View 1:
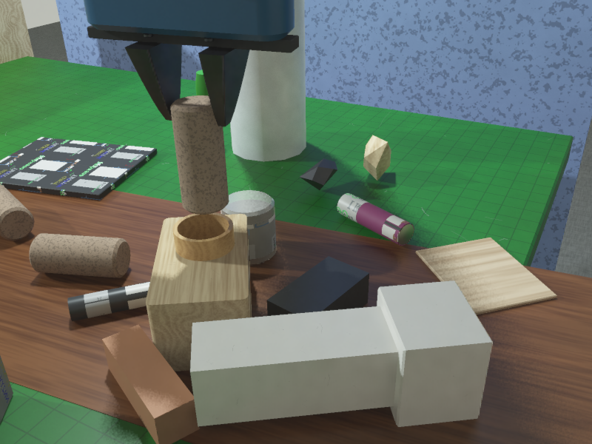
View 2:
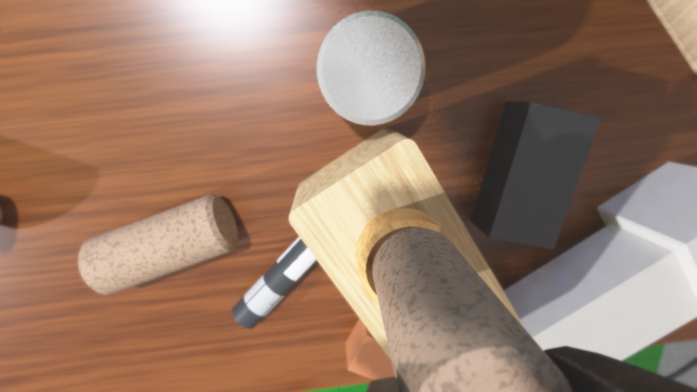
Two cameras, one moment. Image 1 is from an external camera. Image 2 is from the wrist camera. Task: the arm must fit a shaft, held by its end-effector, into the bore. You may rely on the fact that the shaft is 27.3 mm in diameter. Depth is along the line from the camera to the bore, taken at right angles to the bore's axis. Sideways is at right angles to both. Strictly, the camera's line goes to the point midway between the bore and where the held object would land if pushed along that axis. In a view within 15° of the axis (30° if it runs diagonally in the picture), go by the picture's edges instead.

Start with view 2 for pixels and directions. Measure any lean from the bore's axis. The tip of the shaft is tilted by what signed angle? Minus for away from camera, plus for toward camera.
-2°
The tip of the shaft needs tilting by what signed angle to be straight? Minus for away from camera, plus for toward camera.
+2°
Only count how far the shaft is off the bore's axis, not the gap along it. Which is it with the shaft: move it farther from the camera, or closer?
Move it farther from the camera, 5.4 mm.
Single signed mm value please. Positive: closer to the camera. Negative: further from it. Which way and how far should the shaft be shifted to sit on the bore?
-5.4
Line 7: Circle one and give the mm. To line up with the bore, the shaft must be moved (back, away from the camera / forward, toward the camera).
Back, away from the camera, 5.4 mm
